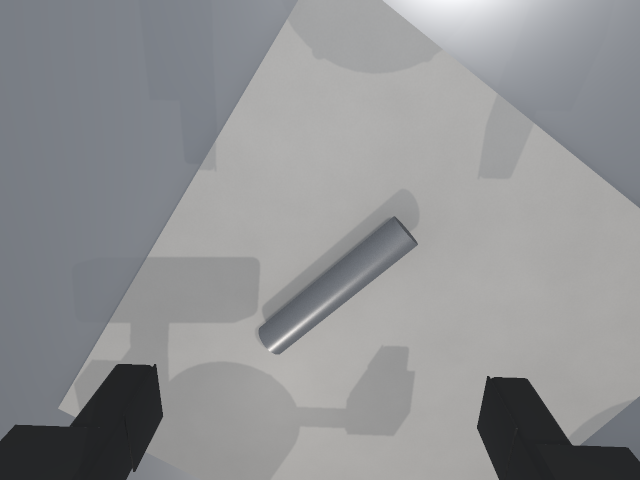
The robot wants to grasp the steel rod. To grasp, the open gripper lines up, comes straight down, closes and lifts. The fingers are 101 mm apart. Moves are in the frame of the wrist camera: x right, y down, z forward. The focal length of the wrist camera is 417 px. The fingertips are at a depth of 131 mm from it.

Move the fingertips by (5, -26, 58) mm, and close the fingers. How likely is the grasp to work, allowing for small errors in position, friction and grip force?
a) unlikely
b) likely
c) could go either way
c

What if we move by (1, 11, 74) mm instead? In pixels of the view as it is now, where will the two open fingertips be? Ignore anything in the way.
(220, 358) and (425, 365)

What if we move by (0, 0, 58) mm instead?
(208, 344) and (432, 352)

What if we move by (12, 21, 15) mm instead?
(211, 436) and (500, 447)

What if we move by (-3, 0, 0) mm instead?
(150, 390) and (472, 402)
